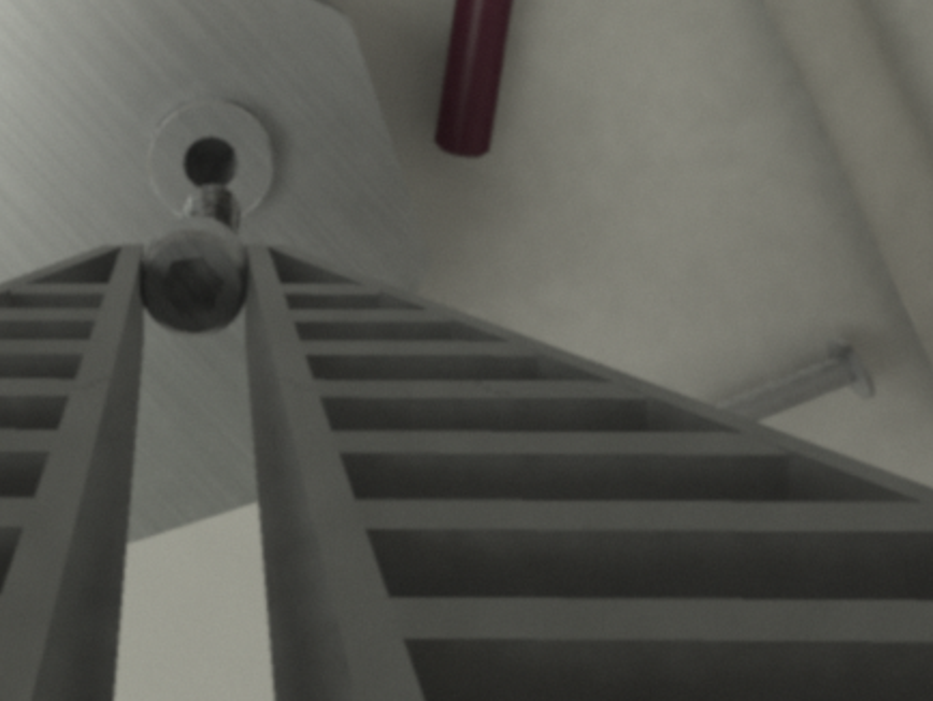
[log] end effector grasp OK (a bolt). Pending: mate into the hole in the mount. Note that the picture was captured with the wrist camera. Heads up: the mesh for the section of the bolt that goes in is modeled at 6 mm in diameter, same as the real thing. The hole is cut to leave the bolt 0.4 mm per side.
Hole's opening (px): x=210, y=163
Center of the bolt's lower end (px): x=213, y=210
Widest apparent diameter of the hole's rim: 55 px
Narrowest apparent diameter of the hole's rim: 53 px
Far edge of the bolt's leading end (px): x=214, y=237
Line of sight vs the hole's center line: 16°
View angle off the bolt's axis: 15°
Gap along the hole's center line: 15.6 mm
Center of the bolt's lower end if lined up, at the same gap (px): x=213, y=203

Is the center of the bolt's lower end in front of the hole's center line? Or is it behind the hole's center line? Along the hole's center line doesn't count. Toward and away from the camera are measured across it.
Behind

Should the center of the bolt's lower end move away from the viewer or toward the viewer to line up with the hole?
Toward

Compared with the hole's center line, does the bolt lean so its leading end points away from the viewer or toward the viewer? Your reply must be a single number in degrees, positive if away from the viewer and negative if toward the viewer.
4

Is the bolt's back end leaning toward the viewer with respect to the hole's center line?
Yes
